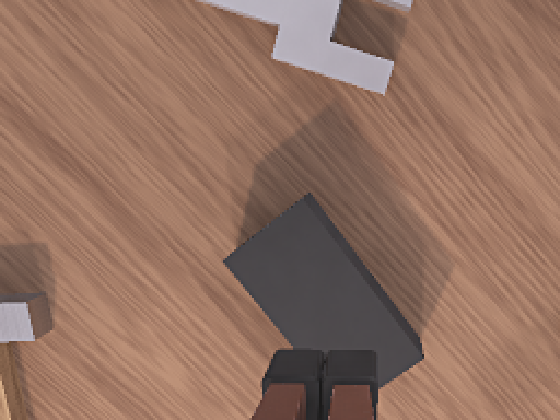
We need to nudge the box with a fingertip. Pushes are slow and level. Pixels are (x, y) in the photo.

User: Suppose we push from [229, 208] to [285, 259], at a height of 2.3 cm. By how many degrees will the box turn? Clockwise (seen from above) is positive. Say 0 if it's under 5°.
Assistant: 0
